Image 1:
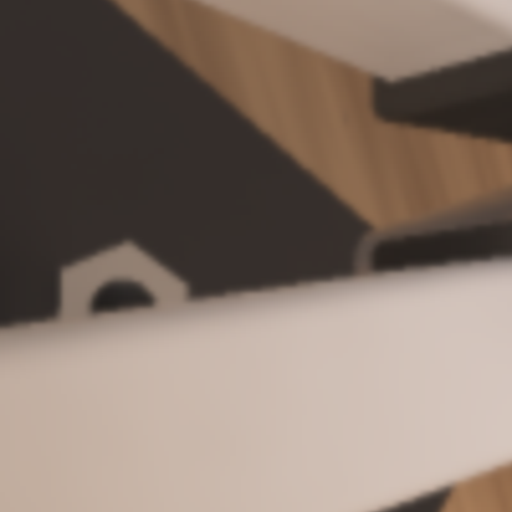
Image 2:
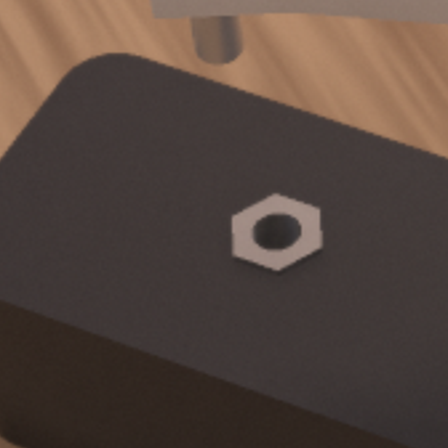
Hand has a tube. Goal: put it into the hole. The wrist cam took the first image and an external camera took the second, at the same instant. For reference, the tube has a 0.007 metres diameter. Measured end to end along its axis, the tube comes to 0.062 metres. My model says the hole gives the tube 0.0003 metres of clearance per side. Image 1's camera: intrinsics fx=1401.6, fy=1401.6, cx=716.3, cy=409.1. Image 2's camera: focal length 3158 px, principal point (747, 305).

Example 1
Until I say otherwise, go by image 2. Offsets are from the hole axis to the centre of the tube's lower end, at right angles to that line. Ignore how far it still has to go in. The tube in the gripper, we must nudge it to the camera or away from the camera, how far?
Away from the camera, 2 mm.

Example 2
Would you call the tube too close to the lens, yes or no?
Yes
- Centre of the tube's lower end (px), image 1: (390, 267)
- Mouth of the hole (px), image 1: (124, 314)
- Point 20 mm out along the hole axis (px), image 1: (217, 304)
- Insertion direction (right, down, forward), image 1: [-0.73, 0.00, 0.68]
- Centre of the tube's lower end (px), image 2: (219, 45)
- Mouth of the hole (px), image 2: (276, 231)
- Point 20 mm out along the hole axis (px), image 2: (261, 145)
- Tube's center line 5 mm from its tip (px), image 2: (215, 23)
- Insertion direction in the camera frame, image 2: [0.00, 0.62, 0.78]
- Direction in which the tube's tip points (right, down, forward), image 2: [-0.03, 0.55, 0.83]
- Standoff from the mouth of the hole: 44 mm
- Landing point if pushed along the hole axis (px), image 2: (256, 244)
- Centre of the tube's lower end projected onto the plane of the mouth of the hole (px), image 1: (153, 296)

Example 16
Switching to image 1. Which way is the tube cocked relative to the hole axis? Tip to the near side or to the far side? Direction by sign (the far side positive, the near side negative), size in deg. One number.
0

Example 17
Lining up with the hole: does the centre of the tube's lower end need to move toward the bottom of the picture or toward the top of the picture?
Down

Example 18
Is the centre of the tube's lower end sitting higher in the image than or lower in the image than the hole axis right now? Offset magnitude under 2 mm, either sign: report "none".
none
